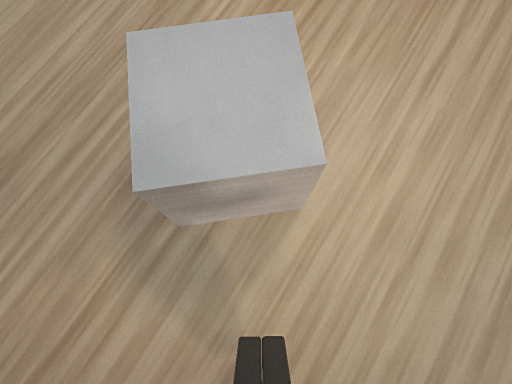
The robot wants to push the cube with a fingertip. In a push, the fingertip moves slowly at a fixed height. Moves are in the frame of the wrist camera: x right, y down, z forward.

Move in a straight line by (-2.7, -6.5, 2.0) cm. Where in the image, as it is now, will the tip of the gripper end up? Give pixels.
(190, 170)

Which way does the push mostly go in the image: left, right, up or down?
up

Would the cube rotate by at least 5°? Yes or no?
Yes
